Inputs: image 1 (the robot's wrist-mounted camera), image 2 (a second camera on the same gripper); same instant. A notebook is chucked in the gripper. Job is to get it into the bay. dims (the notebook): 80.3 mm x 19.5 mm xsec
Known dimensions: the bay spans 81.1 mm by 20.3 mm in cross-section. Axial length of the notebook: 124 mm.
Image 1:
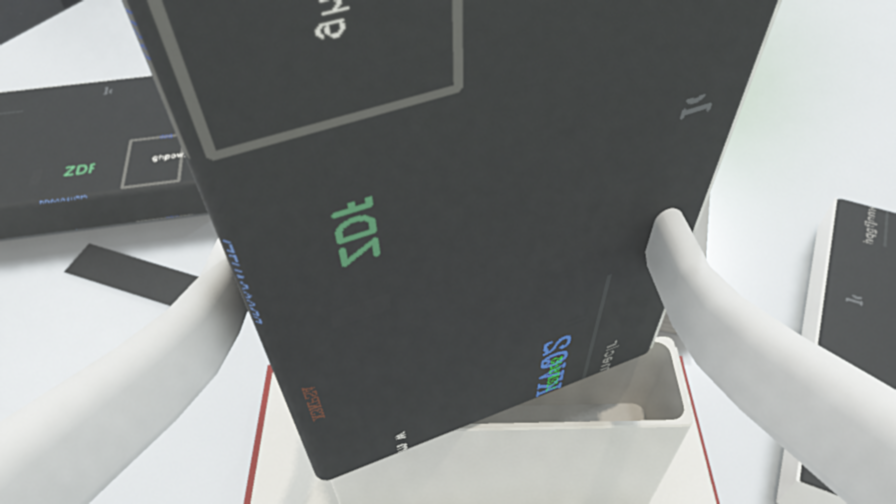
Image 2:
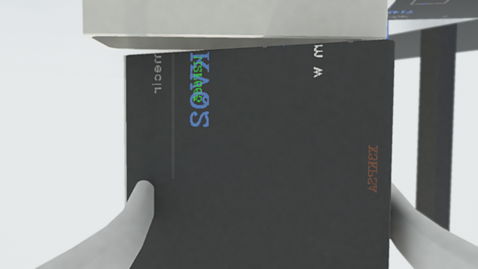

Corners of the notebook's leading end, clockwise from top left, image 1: [293, 406], [610, 289], [654, 351], [318, 485]
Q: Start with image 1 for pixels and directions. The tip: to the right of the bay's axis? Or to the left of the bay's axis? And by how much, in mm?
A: Left, 4.8 mm
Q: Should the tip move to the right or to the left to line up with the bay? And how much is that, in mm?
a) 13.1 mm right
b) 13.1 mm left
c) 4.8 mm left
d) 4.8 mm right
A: d
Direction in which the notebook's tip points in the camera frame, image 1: [0.02, 0.64, 0.77]
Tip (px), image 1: [478, 378]
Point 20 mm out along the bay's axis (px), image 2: [235, 110]
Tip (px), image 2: [251, 53]
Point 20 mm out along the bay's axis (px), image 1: [502, 334]
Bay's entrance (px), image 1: [499, 382]
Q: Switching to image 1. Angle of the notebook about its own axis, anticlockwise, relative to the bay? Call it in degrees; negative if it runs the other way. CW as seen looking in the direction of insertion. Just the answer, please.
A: +22
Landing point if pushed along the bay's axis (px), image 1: [478, 383]
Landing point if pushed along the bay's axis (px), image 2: [251, 44]
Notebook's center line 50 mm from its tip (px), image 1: [482, 231]
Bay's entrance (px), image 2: [235, 44]
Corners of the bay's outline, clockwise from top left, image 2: [87, 35], [381, 39], [357, 51], [111, 48]
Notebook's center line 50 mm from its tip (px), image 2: [249, 216]
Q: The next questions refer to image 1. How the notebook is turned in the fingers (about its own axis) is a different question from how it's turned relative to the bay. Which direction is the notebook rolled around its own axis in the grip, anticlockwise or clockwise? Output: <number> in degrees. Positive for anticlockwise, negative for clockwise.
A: +22
